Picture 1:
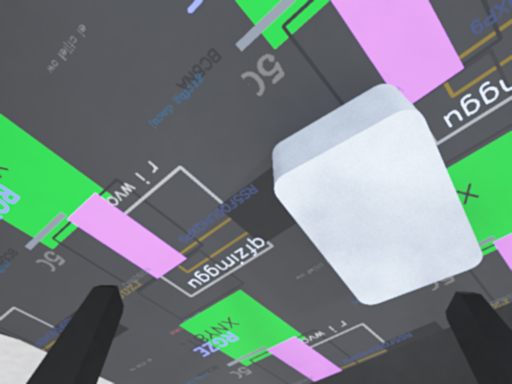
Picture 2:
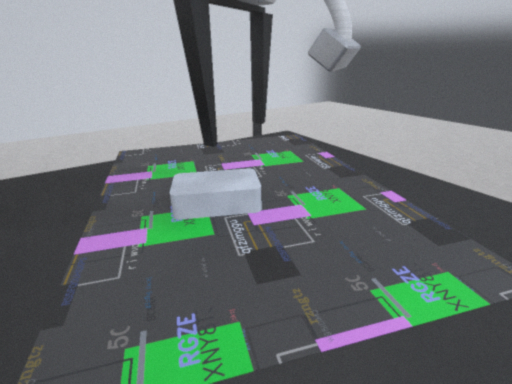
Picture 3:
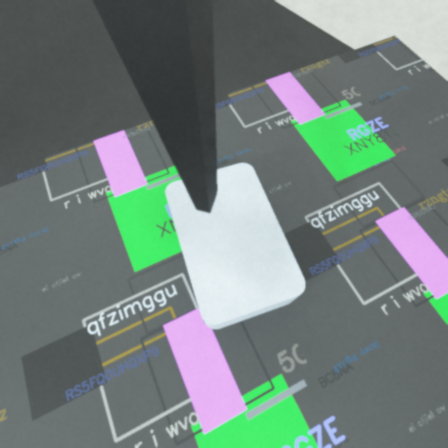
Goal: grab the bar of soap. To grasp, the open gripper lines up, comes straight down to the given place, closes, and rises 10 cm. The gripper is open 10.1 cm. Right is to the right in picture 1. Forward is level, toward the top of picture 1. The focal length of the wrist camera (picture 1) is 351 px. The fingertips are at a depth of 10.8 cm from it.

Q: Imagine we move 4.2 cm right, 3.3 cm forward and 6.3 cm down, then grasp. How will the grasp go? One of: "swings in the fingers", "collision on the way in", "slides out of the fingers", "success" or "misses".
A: slides out of the fingers

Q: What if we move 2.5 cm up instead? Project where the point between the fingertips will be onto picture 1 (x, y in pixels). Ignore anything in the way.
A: (291, 381)
